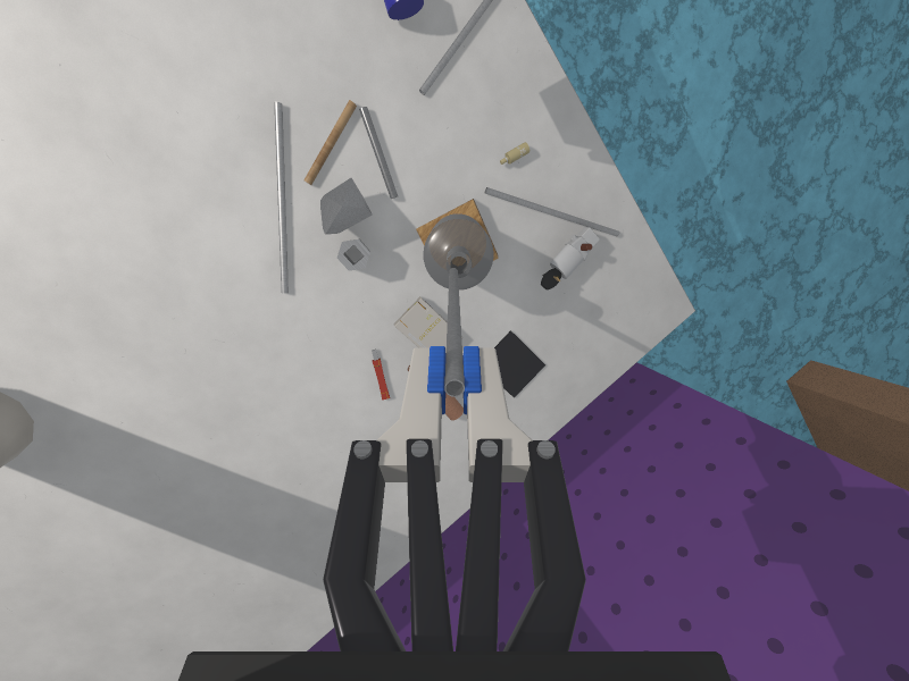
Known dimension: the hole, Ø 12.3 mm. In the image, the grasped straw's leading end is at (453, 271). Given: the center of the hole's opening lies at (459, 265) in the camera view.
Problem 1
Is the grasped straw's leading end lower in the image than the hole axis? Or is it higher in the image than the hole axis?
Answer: lower

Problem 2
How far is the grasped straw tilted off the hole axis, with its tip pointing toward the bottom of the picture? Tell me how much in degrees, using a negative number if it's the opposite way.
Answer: -1

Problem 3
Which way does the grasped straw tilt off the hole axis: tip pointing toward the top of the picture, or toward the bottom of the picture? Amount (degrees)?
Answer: up, 1°

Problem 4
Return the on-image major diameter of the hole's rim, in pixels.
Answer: 17 px

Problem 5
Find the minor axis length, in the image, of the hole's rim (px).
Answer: 17 px

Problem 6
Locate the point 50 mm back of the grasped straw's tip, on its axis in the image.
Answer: (453, 291)

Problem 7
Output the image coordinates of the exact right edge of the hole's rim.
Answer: (467, 265)

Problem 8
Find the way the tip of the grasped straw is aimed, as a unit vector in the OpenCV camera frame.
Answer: [0.00, -0.40, 0.92]

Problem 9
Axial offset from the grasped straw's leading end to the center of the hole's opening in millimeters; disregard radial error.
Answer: Hard to tell when looking along the axis: probably 0 to 8 mm. A side view would settle it.

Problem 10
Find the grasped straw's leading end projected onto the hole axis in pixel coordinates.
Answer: (459, 265)

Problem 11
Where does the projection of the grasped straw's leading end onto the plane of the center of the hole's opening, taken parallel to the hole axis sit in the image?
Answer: (453, 271)

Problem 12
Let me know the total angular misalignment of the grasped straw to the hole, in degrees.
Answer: 1°
